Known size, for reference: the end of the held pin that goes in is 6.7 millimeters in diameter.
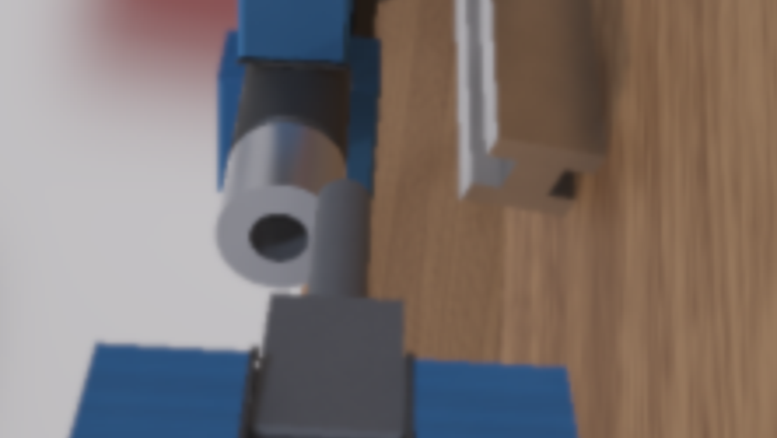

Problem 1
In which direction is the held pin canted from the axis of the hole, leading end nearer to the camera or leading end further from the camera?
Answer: further

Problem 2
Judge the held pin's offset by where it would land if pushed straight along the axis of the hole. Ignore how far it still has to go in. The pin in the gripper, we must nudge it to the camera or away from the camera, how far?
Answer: Away from the camera, 10.4 mm.

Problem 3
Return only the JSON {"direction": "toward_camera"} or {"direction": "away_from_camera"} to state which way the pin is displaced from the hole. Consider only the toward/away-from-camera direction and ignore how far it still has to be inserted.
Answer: {"direction": "toward_camera"}

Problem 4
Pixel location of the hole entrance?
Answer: [279, 237]

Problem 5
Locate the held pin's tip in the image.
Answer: [344, 199]

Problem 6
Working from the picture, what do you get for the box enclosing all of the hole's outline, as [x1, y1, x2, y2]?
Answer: [248, 213, 309, 262]

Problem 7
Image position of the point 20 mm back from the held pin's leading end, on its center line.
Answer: [337, 293]

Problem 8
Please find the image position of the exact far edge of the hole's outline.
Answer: [277, 262]

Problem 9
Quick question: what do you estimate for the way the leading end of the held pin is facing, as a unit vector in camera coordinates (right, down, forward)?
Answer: [0.02, -0.37, 0.93]

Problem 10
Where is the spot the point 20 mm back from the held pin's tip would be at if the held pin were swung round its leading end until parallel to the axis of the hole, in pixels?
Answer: [339, 308]

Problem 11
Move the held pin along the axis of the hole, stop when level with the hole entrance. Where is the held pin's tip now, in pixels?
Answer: [346, 176]
